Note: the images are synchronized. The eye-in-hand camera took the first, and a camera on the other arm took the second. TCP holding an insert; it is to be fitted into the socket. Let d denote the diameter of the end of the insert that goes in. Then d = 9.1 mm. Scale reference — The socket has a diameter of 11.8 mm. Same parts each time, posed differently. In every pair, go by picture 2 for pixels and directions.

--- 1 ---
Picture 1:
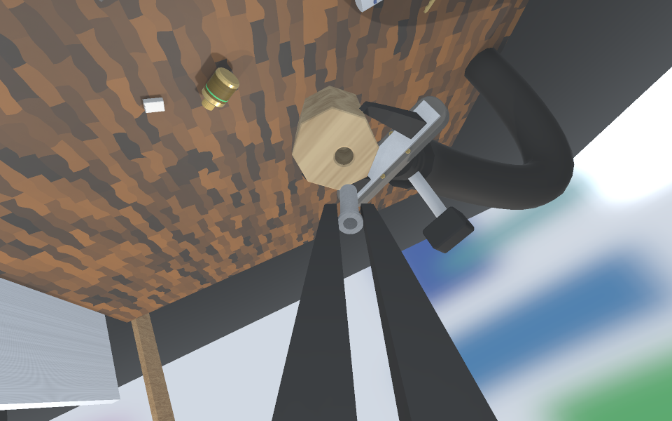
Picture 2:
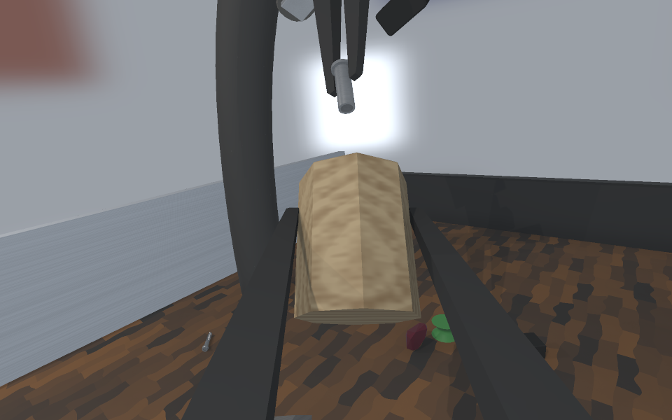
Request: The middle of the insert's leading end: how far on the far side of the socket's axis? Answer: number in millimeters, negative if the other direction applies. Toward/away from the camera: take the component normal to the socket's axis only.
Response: -3.2
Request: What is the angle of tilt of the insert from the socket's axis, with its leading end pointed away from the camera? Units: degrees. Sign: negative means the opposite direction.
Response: 1
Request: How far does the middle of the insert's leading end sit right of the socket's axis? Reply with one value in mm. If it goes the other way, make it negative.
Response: -3.2
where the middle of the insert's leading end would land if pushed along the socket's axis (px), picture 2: (348, 172)
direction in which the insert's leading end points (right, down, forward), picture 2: [0.08, 0.91, -0.41]

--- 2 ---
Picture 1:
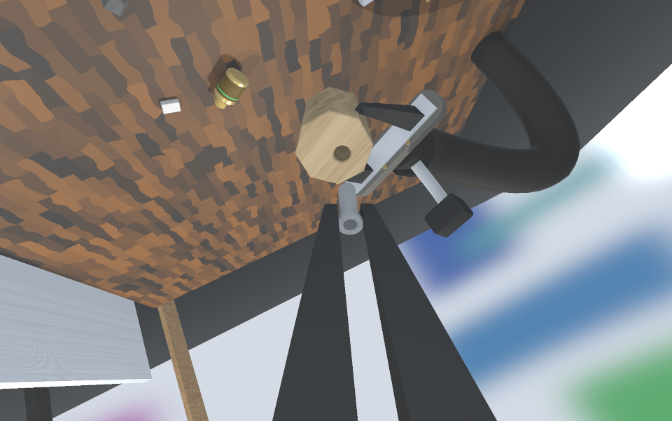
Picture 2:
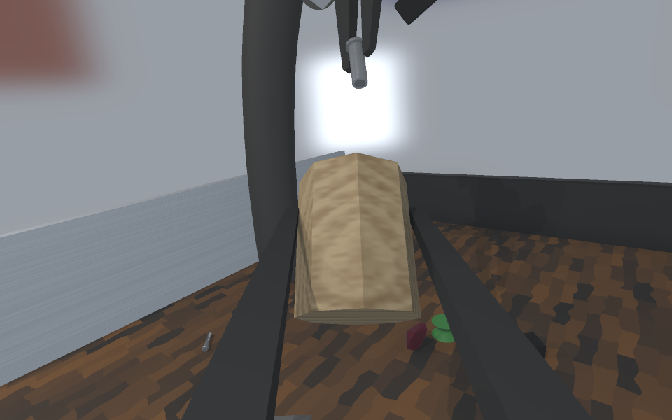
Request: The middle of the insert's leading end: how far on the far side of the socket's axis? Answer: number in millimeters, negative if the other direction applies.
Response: 3.7
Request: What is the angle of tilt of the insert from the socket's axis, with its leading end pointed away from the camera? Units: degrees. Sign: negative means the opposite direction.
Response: 4
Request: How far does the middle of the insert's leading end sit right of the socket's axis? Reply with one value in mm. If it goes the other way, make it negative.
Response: 4.7
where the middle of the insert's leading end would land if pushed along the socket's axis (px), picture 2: (365, 178)
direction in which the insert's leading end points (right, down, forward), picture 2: [0.06, 0.93, -0.36]

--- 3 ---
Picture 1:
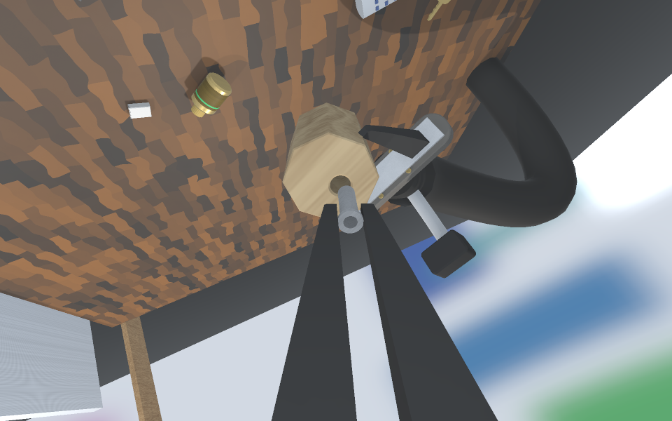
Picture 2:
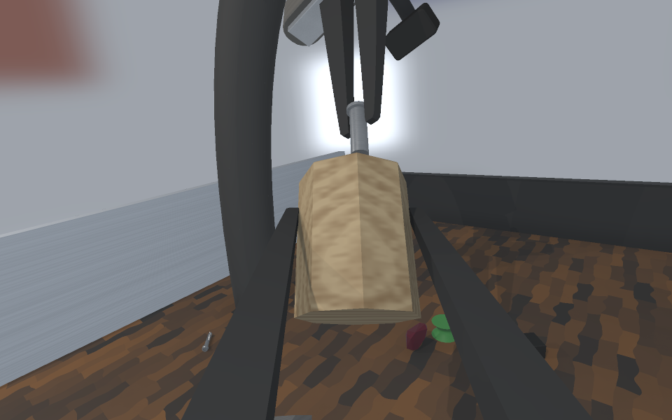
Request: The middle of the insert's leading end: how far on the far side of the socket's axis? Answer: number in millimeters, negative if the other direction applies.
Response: -0.9
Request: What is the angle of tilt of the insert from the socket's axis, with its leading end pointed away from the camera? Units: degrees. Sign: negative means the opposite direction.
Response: 0
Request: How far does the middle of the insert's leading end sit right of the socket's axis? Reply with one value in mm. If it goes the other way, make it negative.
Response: 2.6
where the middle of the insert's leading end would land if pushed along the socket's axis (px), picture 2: (360, 173)
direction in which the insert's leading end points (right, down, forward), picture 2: [0.00, 0.91, -0.42]

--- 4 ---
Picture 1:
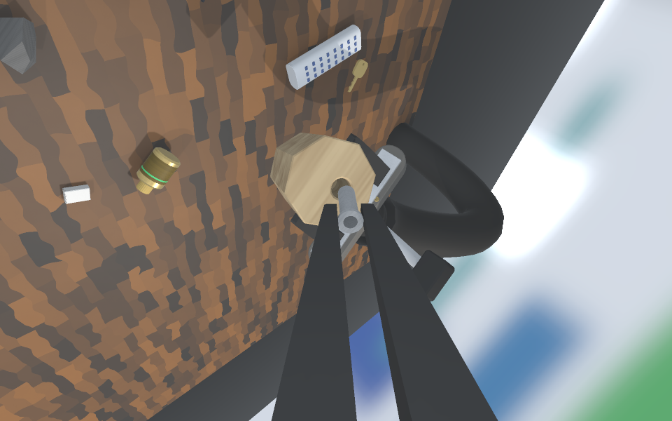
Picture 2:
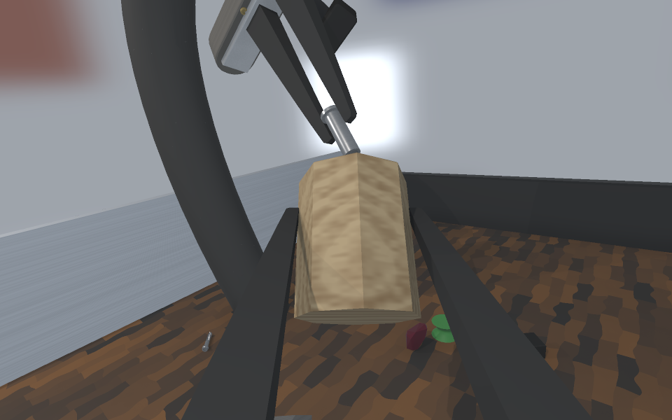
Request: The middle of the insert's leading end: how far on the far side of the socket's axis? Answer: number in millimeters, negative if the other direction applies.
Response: 1.1
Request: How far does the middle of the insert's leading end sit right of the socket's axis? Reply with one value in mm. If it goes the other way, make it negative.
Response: -1.2
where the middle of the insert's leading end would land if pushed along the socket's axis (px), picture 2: (353, 176)
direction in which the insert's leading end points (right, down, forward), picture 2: [0.37, 0.83, -0.42]

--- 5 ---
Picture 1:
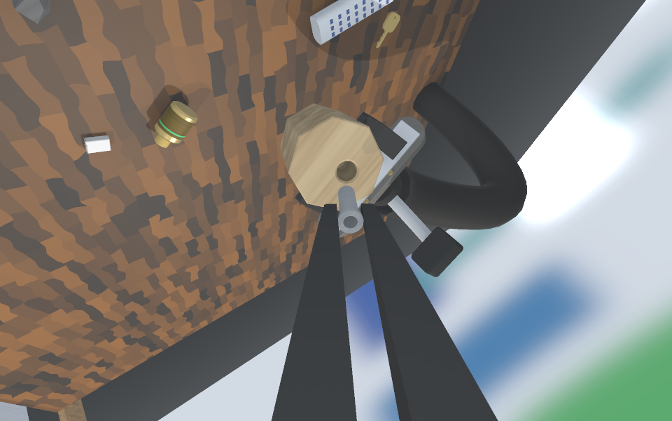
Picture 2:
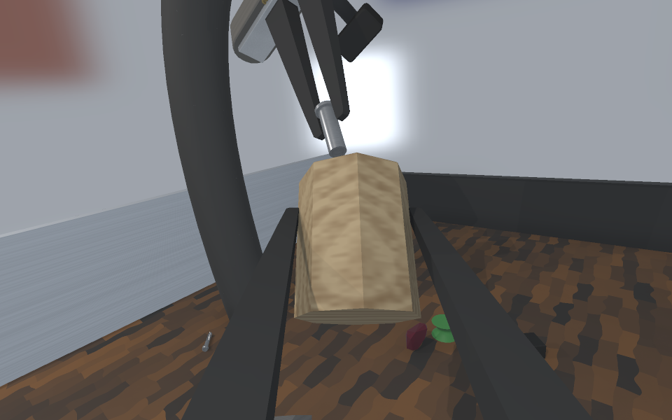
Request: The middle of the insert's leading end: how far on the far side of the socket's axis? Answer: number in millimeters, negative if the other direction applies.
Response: -3.5
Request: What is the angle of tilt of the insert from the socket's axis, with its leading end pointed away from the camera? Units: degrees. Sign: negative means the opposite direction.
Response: -2
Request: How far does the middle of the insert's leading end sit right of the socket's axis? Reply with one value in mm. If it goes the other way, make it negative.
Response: -8.4
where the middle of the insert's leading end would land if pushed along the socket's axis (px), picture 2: (338, 171)
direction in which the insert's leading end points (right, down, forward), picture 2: [0.21, 0.86, -0.46]

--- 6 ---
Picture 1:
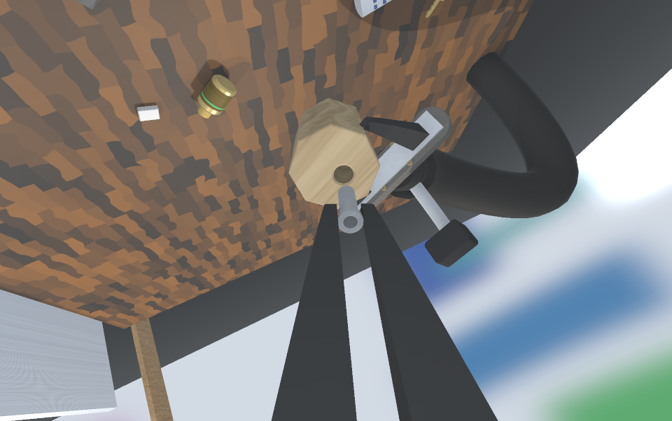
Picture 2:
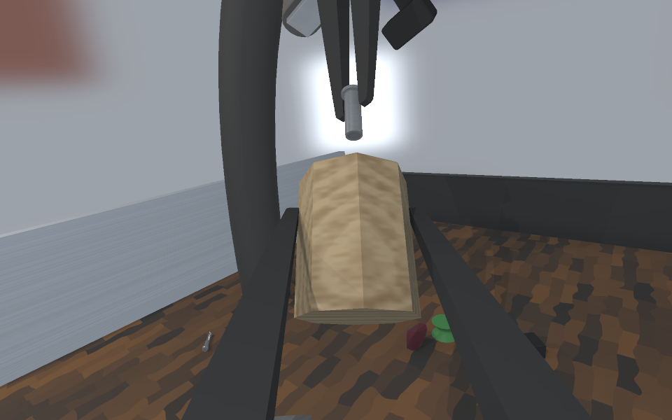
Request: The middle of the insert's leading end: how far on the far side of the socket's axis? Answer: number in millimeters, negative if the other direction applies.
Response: 0.0
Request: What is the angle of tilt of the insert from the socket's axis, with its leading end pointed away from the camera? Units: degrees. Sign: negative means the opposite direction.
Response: 0
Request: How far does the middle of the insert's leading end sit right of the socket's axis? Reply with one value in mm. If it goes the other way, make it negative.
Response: 0.0
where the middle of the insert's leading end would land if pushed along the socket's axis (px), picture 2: (355, 175)
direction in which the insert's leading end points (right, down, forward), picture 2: [0.00, 0.91, -0.42]
